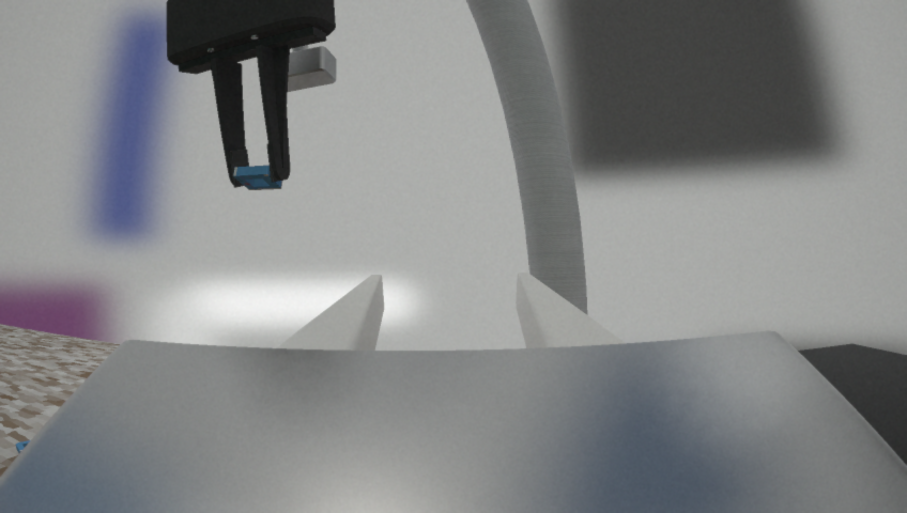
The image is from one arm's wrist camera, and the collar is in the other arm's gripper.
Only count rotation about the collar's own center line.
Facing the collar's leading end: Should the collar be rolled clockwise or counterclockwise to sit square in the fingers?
counterclockwise
